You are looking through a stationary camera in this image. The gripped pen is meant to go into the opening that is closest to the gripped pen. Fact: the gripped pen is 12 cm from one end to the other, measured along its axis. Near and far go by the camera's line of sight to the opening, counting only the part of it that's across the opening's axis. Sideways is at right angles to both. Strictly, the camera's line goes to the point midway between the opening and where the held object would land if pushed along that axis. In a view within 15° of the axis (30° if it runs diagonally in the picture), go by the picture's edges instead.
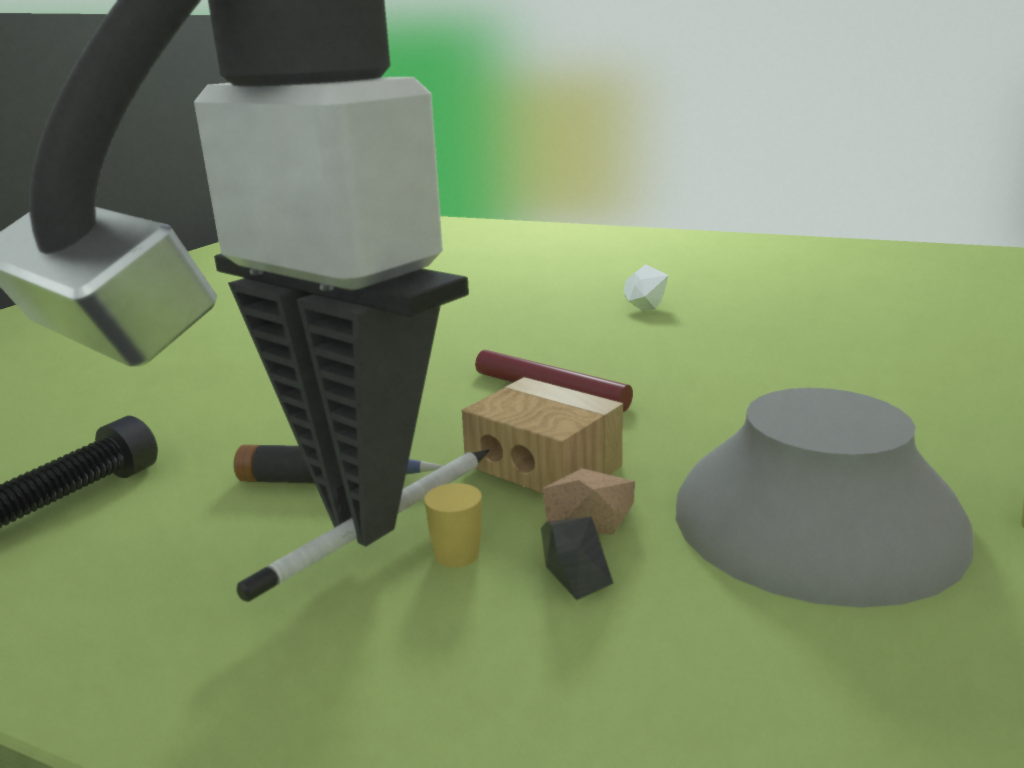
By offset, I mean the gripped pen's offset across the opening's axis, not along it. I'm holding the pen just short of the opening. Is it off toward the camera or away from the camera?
It's off away from the camera.
